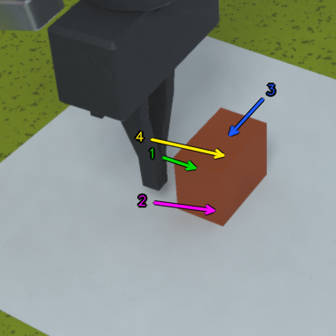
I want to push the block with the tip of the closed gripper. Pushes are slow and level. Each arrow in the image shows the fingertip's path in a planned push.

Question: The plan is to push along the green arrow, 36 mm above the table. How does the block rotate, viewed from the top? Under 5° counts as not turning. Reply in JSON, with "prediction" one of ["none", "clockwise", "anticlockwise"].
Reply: {"prediction": "anticlockwise"}
